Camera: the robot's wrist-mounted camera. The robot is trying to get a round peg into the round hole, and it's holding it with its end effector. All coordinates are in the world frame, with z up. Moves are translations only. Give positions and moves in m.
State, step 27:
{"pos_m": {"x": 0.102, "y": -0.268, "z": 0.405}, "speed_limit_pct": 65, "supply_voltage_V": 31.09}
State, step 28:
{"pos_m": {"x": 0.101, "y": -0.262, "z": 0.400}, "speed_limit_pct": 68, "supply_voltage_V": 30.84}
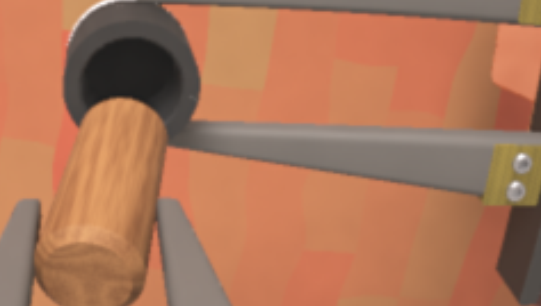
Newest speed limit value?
68%

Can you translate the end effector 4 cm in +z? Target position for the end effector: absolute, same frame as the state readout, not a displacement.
{"x": 0.101, "y": -0.262, "z": 0.440}

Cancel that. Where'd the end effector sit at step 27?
{"x": 0.102, "y": -0.268, "z": 0.405}
